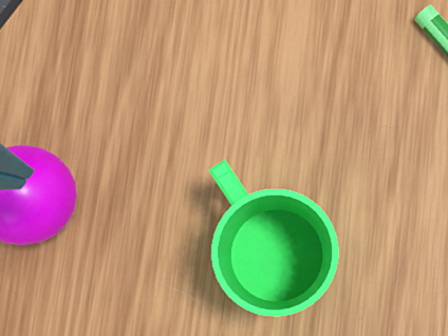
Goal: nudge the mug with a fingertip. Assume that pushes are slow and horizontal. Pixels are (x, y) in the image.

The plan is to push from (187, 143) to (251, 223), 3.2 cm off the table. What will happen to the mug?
It slides along with almost no turn.
